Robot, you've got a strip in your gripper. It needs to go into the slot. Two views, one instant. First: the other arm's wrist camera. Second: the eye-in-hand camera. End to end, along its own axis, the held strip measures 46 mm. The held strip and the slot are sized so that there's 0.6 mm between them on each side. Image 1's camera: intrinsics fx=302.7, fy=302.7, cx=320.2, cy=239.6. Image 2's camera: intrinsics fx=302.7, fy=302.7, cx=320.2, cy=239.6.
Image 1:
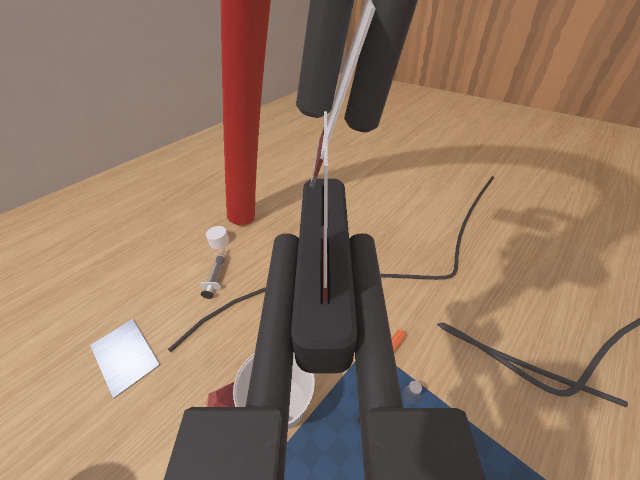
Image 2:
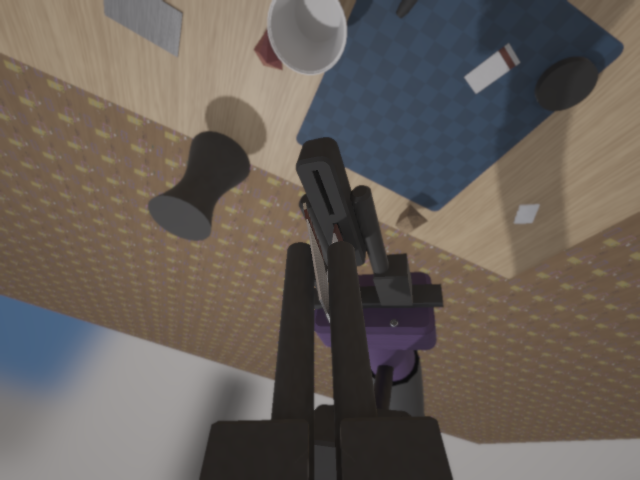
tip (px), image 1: [315, 167]
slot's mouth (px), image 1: [324, 203]
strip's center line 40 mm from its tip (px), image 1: [361, 29]
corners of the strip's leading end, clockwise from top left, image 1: [316, 149], [319, 150], [313, 187], [309, 186]
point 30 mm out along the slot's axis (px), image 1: [325, 125]
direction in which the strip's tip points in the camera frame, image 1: [-0.30, 0.68, 0.67]
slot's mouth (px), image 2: [324, 194]
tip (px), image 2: [312, 225]
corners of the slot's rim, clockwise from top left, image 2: [312, 171], [317, 170], [334, 214], [329, 214]
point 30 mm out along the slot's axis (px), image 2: [312, 245]
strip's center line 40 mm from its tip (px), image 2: [326, 305]
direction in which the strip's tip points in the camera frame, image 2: [-0.14, -0.69, 0.71]
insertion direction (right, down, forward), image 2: [0.15, -0.75, 0.64]
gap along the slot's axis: 0.0167 m
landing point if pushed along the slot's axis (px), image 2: [318, 198]
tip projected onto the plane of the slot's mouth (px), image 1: [316, 206]
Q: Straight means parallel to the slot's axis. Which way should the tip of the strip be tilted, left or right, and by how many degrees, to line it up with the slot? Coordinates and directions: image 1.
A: Right, 17.8 degrees
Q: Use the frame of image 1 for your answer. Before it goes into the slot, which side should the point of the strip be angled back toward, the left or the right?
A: It should be angled back toward the right.
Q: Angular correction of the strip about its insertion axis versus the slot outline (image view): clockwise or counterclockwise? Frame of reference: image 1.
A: counterclockwise
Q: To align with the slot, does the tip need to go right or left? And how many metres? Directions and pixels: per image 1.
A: right, 0.0034 m
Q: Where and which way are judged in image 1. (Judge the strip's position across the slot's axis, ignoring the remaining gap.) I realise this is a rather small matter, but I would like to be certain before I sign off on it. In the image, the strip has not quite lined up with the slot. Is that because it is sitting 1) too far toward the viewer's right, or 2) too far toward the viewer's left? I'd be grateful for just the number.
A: 2
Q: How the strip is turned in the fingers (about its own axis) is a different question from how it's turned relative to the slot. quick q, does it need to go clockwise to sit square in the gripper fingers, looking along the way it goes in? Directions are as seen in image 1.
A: yes
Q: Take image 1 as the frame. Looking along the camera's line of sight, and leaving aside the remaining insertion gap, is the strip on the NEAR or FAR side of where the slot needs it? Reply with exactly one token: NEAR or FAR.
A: NEAR
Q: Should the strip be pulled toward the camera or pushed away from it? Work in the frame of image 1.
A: pushed
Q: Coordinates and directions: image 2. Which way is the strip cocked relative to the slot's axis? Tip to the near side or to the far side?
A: far side
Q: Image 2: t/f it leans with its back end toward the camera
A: true
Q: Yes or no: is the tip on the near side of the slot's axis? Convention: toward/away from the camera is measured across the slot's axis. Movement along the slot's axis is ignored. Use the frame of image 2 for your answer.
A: no
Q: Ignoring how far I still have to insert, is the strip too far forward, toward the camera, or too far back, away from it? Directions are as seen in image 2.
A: It's too far back.
